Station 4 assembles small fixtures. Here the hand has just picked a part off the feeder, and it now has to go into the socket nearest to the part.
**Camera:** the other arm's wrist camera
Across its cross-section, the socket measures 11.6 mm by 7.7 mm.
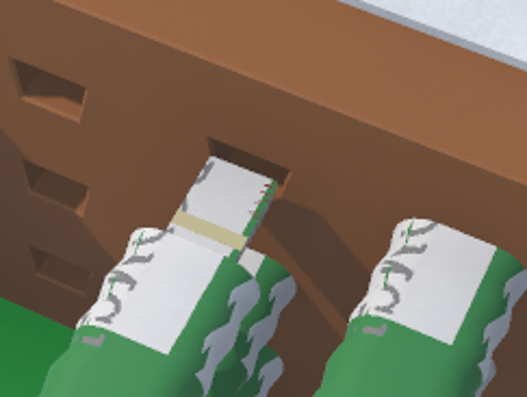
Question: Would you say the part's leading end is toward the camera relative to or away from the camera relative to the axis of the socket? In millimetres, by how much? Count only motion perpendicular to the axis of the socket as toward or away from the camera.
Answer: toward, 0.2 mm
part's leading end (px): (244, 182)
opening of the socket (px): (247, 172)
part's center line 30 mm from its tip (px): (145, 353)
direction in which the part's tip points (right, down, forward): [0.45, -0.74, 0.50]
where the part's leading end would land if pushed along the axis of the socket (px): (249, 172)
